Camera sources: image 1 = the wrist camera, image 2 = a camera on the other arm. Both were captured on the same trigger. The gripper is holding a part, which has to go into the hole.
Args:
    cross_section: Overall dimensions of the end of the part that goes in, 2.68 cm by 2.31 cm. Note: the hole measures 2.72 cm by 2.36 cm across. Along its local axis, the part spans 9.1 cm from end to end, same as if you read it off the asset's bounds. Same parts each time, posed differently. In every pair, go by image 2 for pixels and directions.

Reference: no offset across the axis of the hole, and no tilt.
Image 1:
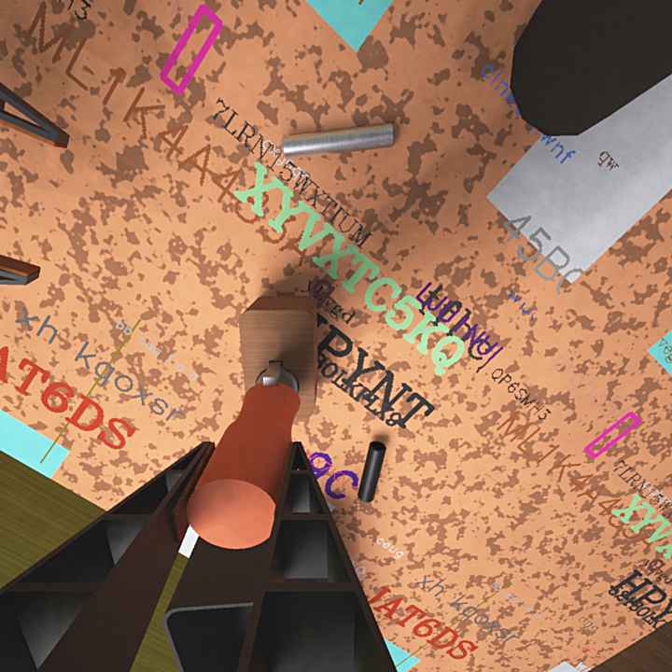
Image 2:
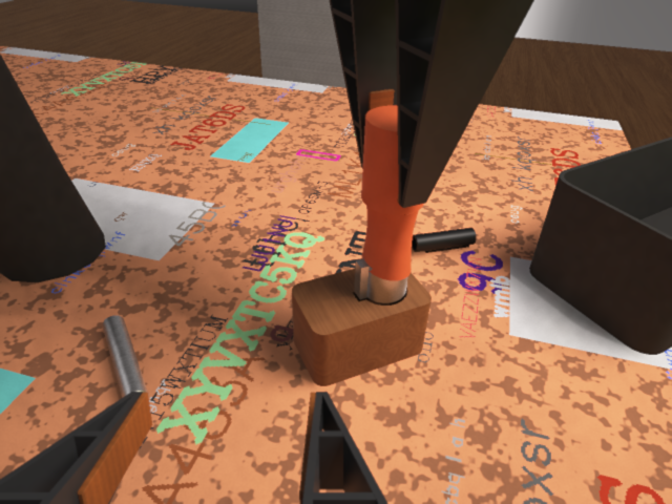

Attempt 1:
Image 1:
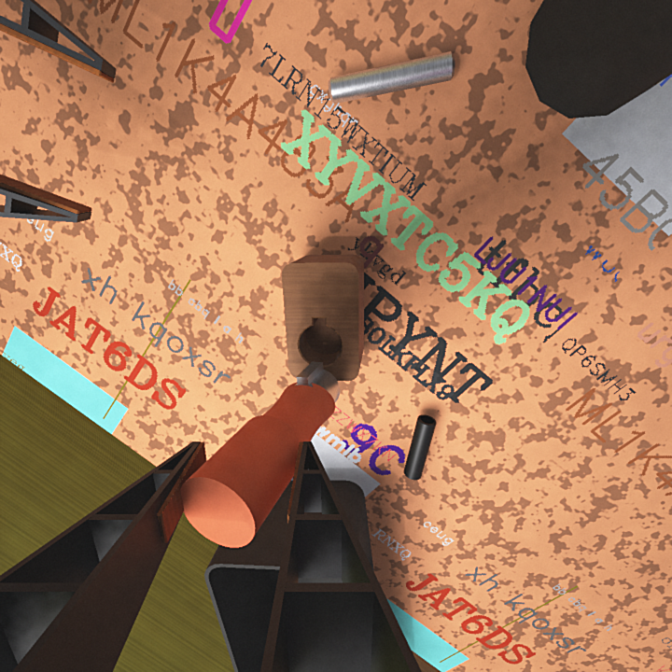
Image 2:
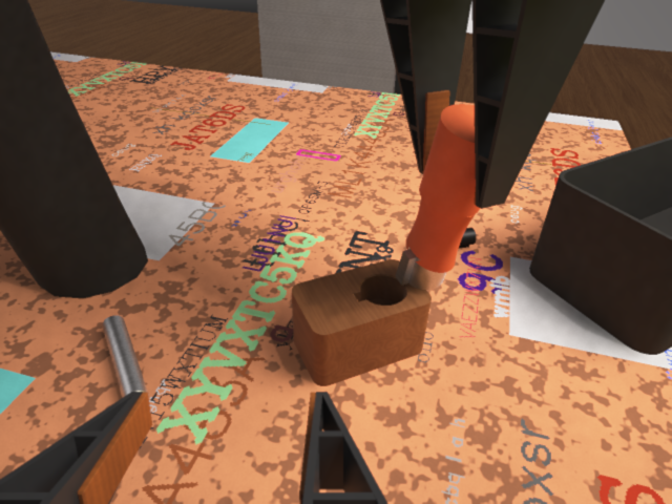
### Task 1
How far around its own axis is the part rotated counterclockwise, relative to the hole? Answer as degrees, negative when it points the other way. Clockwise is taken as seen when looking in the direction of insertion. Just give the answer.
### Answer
+4
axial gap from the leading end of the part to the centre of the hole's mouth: 3 mm

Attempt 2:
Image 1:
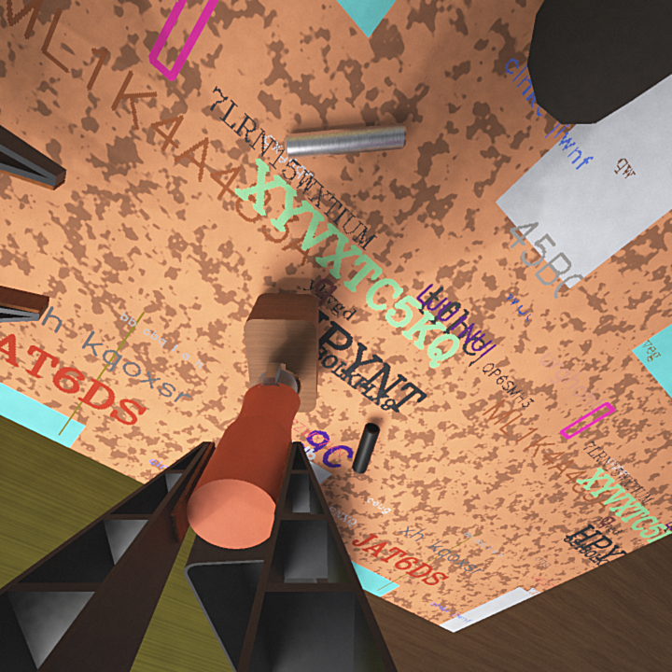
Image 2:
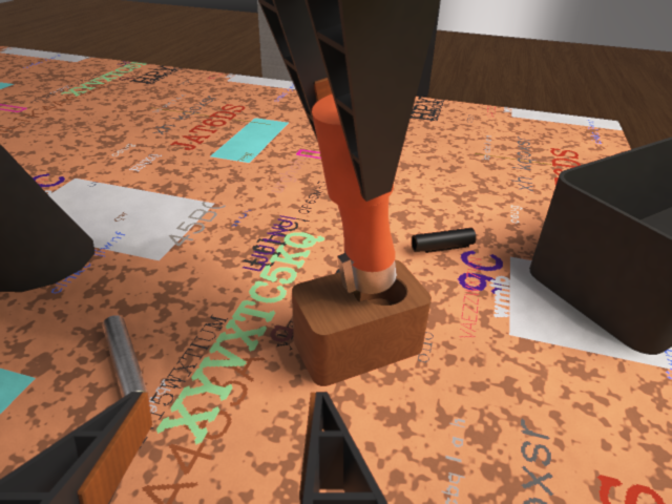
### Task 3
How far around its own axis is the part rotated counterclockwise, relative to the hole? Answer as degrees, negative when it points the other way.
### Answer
+2
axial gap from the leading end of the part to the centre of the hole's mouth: 10 mm
